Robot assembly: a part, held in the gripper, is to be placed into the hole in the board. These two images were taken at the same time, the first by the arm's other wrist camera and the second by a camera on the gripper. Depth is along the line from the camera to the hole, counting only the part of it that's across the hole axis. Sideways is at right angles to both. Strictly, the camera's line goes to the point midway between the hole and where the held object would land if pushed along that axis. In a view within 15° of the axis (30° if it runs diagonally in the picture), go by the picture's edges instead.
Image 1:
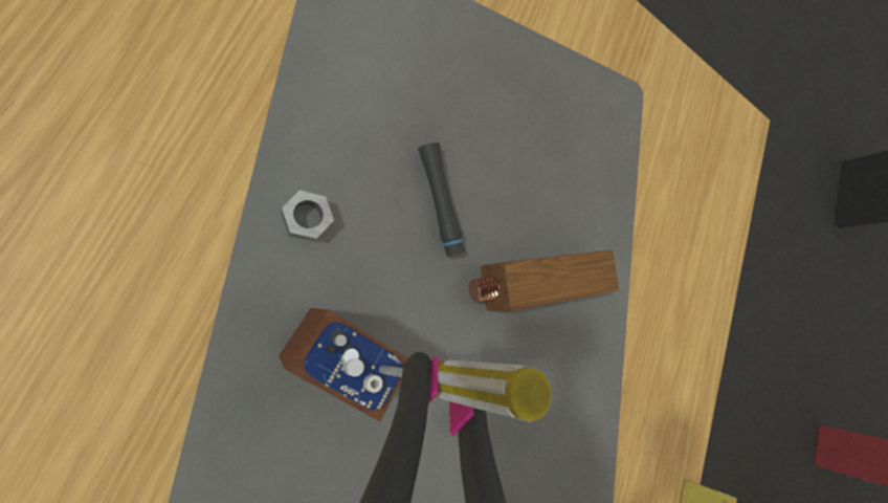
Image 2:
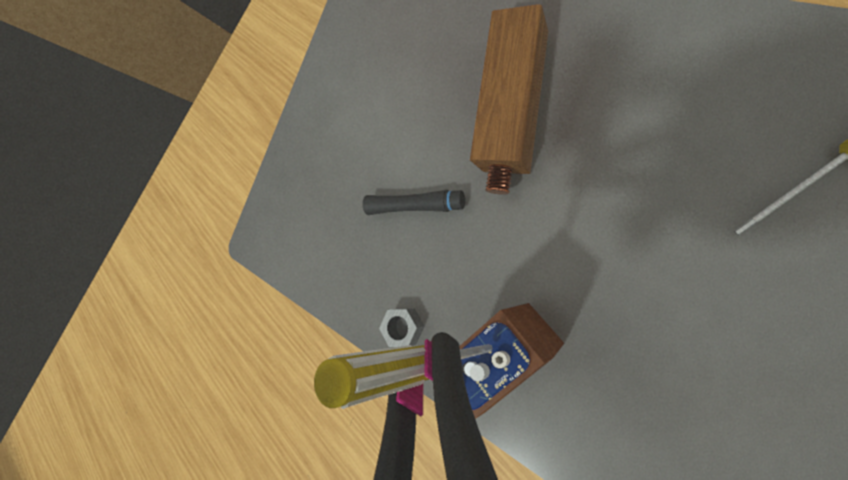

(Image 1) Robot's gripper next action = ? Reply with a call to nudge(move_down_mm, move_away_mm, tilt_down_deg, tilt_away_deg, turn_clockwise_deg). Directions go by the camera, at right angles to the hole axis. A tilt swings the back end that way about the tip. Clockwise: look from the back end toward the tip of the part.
nudge(6.6, -1.5, 1, 1, 7)
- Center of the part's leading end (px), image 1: (382, 369)
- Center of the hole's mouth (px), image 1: (374, 384)
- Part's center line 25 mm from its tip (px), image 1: (402, 372)
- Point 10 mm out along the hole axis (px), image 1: (381, 386)
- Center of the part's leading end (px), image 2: (489, 347)
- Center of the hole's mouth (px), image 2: (499, 360)
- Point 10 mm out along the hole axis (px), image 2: (492, 362)
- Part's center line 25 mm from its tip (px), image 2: (468, 352)
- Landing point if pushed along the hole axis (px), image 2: (489, 347)
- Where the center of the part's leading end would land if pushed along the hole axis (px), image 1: (382, 369)
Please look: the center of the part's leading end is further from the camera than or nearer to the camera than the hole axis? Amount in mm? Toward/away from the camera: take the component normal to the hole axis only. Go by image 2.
2.8 mm further
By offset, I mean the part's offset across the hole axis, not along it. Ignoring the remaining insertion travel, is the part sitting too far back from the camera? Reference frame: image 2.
Yes.
